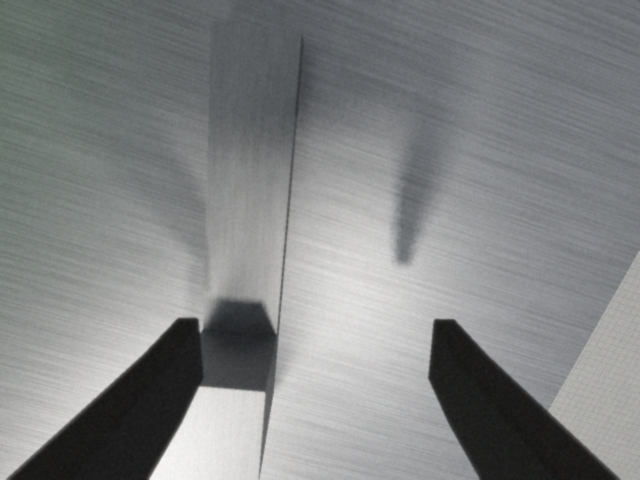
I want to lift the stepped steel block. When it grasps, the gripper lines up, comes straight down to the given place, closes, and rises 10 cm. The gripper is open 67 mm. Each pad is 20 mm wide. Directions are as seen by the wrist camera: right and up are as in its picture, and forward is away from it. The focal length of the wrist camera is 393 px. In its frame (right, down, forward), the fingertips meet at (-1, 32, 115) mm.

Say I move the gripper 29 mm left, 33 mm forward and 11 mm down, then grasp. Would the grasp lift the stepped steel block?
Yes.

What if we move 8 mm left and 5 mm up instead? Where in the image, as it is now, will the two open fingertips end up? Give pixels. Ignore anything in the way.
(175, 332) and (404, 333)

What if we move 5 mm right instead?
(220, 349) and (449, 350)

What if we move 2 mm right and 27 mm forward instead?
(230, 328) and (415, 329)

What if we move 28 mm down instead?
(201, 445) and (430, 445)

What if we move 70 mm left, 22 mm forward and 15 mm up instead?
(21, 288) and (213, 289)
